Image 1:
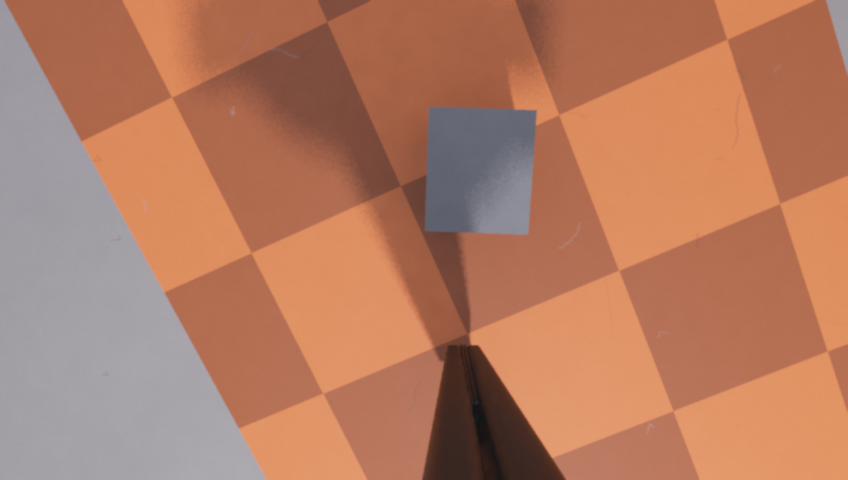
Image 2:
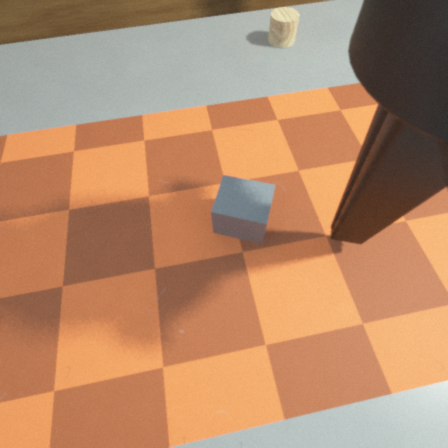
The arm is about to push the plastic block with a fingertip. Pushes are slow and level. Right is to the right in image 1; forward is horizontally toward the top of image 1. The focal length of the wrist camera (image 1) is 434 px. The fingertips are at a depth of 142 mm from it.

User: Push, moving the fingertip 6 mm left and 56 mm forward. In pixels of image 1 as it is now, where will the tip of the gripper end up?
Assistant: [444, 197]

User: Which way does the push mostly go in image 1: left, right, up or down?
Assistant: up

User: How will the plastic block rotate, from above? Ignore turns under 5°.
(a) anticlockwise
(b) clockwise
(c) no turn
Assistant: b

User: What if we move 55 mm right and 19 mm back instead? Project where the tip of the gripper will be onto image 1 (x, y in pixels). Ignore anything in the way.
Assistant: [628, 426]

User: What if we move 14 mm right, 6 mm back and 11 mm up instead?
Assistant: [512, 404]
